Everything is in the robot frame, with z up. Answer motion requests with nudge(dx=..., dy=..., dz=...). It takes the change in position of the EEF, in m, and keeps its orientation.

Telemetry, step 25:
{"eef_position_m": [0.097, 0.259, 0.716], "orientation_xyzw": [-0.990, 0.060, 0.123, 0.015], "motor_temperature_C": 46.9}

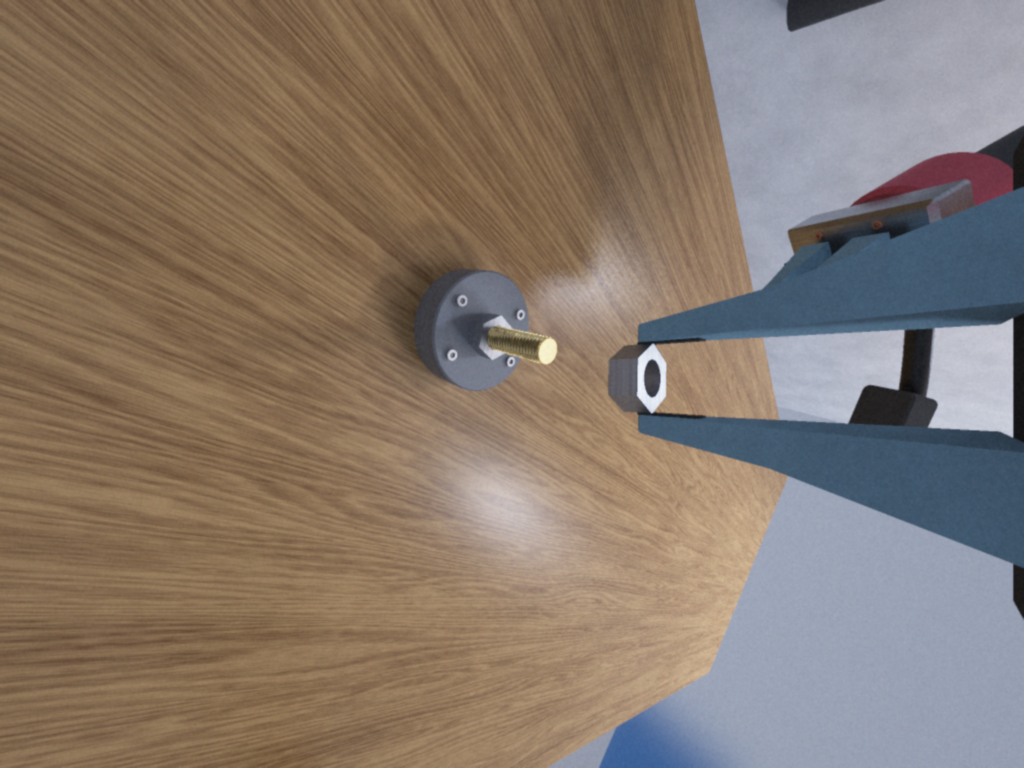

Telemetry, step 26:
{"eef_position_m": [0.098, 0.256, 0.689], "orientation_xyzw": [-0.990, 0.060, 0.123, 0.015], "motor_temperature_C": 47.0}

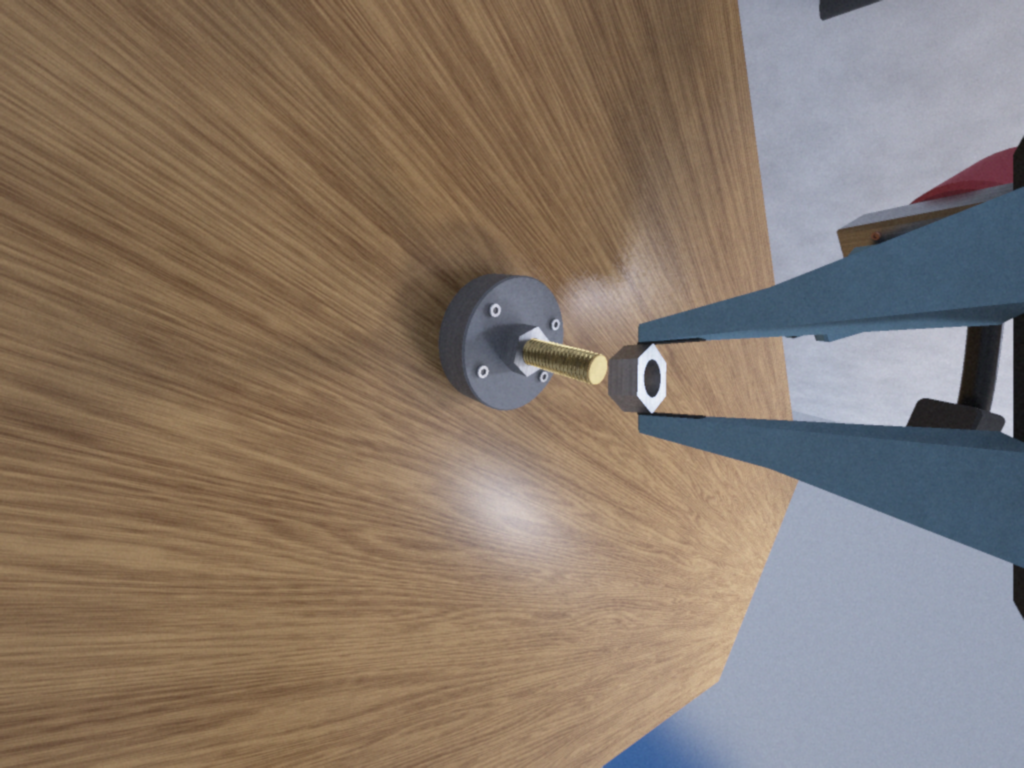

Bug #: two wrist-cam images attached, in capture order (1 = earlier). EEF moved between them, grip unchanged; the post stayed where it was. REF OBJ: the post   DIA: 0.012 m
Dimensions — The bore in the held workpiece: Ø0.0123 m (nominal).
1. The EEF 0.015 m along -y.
nudge(dx=0.000, dy=-0.015, dz=0.000)
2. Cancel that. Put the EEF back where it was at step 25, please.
nudge(dx=-0.001, dy=0.003, dz=0.027)
